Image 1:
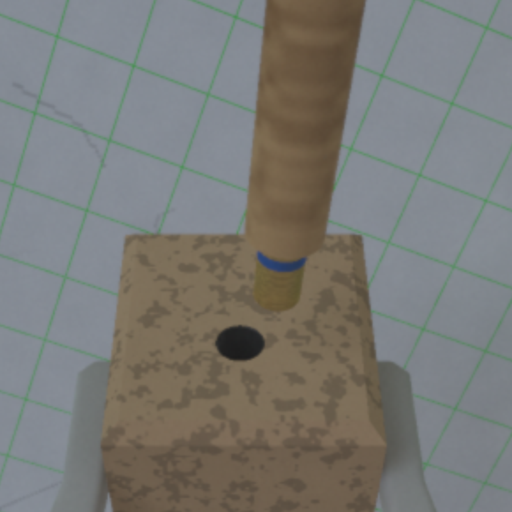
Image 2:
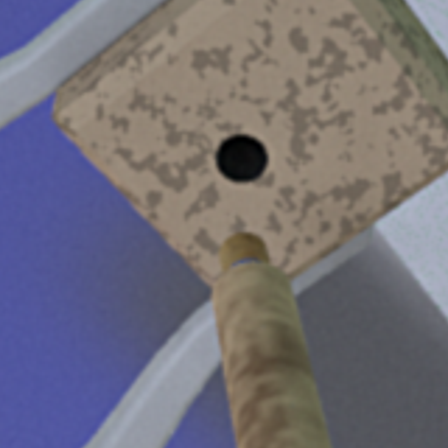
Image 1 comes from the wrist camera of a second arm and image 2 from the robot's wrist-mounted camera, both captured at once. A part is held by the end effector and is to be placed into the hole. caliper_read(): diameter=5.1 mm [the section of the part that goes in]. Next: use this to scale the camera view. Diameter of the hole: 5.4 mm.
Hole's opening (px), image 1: (240, 343)
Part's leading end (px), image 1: (276, 296)
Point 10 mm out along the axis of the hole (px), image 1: (239, 280)
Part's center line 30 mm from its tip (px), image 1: (311, 30)
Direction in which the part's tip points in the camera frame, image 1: [-0.08, 0.70, 0.71]
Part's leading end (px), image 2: (243, 252)
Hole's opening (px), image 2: (241, 159)
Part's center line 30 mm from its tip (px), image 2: (279, 427)
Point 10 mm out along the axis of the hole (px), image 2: (243, 204)
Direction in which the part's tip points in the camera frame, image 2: [-0.15, -0.68, 0.72]
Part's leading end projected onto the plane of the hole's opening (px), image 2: (241, 201)
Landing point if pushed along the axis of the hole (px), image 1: (273, 363)
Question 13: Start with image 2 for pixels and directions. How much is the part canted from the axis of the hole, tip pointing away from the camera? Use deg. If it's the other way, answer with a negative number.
-1
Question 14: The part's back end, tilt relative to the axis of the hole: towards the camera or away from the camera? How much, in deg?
Away, 1°
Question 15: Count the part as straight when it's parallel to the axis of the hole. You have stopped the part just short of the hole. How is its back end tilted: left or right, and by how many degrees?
Right, 5°
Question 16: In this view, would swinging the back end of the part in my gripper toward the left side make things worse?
No
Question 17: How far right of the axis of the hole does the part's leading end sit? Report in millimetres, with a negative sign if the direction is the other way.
0
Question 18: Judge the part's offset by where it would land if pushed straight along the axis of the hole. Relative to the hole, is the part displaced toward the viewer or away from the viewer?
Away from the viewer
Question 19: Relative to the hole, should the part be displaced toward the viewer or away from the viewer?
Toward the viewer
